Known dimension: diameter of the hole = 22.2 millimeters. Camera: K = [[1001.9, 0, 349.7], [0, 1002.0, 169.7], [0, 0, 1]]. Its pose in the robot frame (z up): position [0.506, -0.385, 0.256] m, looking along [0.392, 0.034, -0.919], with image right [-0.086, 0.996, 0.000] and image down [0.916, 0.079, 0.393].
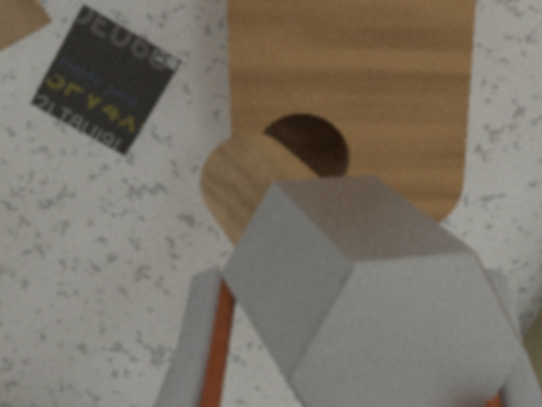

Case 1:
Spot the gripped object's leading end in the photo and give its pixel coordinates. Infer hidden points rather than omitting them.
x=248, y=180
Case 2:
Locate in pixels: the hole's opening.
x=302, y=157
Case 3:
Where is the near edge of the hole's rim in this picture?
x=310, y=113
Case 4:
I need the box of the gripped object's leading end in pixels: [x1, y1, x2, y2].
[200, 133, 295, 227]
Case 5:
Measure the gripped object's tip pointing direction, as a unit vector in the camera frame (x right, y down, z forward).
[-0.33, -0.26, 0.91]
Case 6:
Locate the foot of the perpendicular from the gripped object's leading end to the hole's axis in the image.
x=299, y=184
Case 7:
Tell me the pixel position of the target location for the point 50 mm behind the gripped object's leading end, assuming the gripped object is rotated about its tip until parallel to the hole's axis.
x=221, y=296
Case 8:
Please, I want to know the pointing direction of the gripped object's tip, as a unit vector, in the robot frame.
[0.15, -0.32, -0.94]
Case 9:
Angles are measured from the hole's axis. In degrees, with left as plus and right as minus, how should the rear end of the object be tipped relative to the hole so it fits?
+18°
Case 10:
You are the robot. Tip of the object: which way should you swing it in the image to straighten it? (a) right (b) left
a
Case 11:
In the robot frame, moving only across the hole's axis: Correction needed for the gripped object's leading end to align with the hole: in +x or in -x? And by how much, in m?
0.000 m
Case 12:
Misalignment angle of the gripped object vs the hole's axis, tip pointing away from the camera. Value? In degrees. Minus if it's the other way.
11
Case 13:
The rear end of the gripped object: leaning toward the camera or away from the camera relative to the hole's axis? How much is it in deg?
Toward, 11°
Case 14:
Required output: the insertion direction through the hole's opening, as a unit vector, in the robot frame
[0.00, 0.00, -1.00]
